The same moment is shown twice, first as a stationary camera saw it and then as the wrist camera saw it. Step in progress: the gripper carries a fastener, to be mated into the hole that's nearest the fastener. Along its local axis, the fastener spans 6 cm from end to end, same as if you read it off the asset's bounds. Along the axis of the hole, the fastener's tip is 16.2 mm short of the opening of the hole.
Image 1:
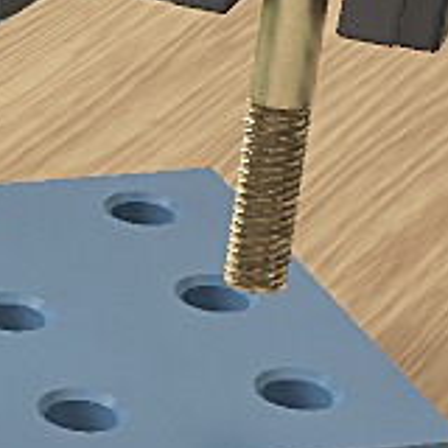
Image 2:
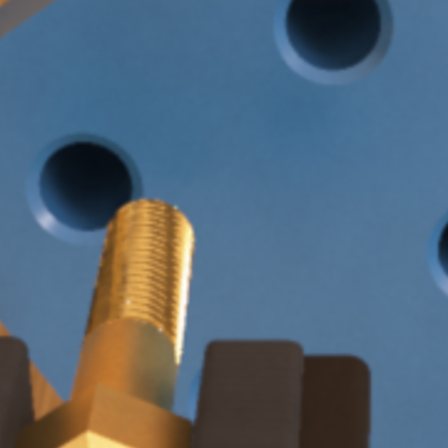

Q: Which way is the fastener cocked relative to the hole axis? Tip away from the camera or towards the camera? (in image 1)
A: towards

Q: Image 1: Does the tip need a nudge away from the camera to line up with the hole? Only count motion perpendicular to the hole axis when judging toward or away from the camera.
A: no

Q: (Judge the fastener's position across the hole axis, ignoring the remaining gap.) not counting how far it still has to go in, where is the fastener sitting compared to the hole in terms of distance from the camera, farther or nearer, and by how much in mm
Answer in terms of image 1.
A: farther, 1.7 mm

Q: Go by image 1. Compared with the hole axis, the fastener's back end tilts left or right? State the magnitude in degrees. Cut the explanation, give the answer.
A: 1° right
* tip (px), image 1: x=254, y=283
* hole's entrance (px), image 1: x=298, y=388
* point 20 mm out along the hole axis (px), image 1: x=314, y=274
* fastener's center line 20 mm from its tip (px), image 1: x=272, y=161
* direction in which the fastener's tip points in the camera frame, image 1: [-0.08, 0.92, 0.39]
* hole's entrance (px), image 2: x=84, y=190
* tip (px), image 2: x=150, y=237
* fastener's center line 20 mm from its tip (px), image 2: x=137, y=316
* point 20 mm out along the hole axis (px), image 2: x=65, y=242
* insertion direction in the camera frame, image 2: [-0.04, -0.39, 0.92]
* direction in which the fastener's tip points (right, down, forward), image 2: [-0.04, -0.48, 0.88]
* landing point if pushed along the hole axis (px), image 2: x=160, y=195
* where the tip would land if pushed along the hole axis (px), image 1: x=242, y=376
